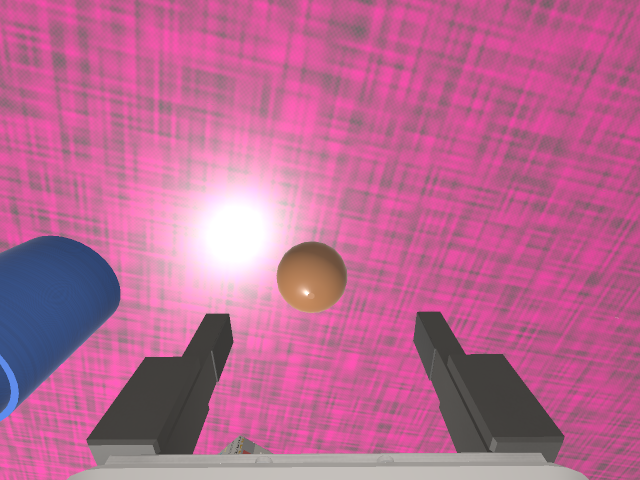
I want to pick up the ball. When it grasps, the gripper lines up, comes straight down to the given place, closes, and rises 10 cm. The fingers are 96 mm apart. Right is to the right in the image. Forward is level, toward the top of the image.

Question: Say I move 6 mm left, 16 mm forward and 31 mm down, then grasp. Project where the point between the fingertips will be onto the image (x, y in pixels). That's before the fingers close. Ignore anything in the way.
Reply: (313, 272)

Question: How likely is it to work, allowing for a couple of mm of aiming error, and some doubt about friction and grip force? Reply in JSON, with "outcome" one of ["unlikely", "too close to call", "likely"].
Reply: {"outcome": "likely"}

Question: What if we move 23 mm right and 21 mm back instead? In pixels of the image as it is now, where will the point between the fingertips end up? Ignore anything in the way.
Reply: (364, 359)

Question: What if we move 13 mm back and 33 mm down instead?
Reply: (322, 311)

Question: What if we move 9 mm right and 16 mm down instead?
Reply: (338, 309)

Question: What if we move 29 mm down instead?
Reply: (322, 296)
